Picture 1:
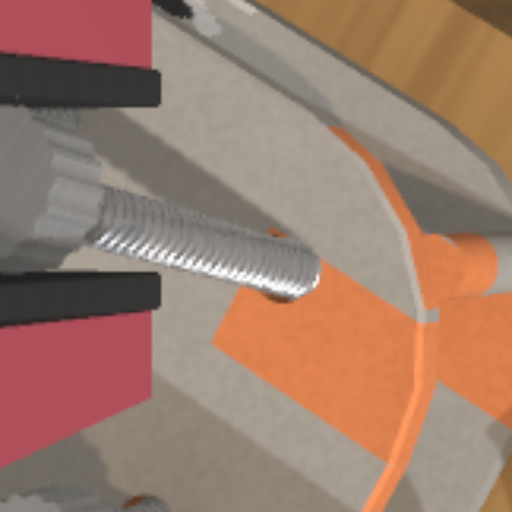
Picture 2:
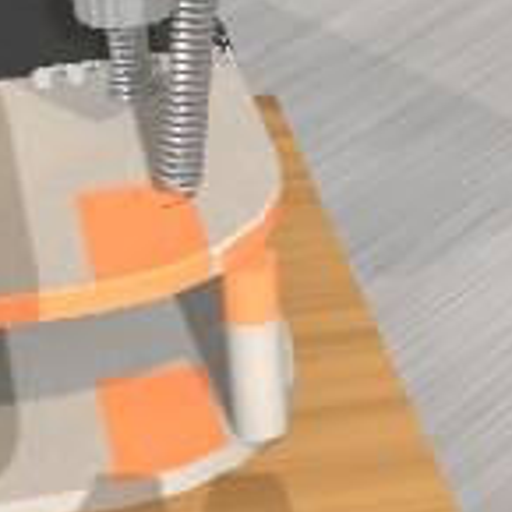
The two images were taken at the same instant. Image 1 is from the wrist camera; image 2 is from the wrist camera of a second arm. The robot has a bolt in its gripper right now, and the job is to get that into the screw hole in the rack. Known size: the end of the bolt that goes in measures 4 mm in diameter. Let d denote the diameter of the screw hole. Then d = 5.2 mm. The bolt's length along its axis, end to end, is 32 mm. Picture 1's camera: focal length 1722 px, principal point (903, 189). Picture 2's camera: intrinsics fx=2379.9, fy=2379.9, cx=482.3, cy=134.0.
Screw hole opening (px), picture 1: (282, 268)
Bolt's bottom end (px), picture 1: (298, 272)
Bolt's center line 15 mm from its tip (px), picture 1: (171, 236)
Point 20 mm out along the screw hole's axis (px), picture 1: (97, 282)
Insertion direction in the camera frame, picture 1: [0.23, 0.00, 0.97]
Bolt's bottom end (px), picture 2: (179, 184)
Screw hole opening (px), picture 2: (165, 193)
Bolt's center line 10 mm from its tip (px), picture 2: (189, 76)
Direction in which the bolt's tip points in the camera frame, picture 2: [-0.12, 0.94, 0.31]
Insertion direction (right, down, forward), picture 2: [0.03, 0.90, 0.44]
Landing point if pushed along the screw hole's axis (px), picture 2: (181, 202)
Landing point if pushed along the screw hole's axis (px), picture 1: (312, 271)
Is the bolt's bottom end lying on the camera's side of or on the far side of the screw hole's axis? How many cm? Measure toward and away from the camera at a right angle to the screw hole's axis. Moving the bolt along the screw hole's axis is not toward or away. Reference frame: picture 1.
0.25 cm to the camera's side
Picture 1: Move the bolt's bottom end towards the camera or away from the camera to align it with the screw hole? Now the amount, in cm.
0.25 cm away
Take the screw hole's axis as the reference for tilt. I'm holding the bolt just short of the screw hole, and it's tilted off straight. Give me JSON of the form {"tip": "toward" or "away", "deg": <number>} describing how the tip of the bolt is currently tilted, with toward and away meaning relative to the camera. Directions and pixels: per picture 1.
{"tip": "away", "deg": 1.5}
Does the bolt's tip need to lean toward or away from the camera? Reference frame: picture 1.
It needs to lean toward the camera.
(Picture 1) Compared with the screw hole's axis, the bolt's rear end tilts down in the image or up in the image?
Up
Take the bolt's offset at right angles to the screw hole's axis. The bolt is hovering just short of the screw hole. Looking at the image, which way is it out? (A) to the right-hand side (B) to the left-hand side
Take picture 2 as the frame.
A
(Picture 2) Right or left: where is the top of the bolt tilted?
right
